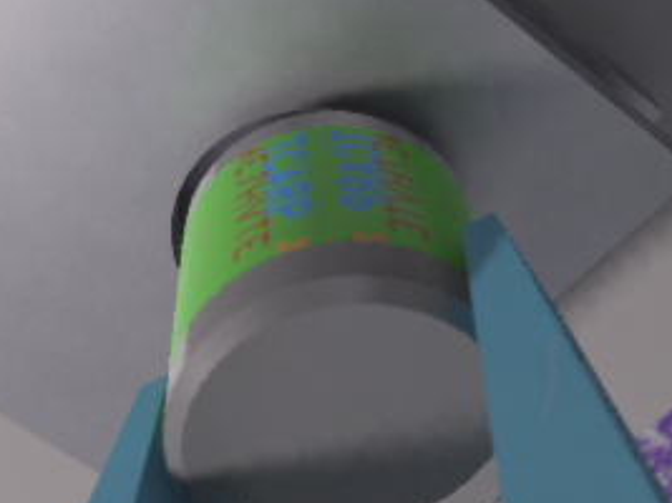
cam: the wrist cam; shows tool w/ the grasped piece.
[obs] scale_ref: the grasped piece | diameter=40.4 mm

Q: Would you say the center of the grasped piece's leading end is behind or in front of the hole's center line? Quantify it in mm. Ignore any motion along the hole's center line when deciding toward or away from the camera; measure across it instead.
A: 4 mm in front
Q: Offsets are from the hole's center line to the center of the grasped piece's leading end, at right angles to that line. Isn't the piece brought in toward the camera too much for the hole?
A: Yes
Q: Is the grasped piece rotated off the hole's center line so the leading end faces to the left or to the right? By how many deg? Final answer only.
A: 4 deg left
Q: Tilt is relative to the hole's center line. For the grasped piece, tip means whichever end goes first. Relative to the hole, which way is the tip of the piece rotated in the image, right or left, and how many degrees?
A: Left, 4 degrees
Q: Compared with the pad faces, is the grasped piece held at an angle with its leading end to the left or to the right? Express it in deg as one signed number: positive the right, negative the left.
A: -5
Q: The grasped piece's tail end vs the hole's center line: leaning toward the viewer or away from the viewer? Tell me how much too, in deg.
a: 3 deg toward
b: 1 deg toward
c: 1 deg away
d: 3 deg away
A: a
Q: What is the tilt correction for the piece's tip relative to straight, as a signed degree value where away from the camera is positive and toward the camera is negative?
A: -3°
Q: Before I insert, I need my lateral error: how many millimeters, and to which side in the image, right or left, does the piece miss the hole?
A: 1 mm, right
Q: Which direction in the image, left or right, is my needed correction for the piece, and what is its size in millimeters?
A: Left, 1 mm
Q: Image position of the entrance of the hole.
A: (317,238)
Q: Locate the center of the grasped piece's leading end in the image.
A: (327,232)
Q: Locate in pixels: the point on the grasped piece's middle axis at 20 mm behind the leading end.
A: (337,319)
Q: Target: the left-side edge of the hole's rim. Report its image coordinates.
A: (170,236)
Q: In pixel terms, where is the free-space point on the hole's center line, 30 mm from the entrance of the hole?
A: (314,384)
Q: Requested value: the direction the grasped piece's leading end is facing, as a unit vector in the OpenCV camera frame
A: [-0.07, -0.34, 0.94]
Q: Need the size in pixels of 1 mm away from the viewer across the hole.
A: 5.6
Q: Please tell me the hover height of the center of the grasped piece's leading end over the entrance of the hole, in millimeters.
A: 4
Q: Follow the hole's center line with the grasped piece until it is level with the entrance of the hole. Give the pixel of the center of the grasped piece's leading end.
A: (327,216)
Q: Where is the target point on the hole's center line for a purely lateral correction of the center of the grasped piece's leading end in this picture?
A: (317,254)
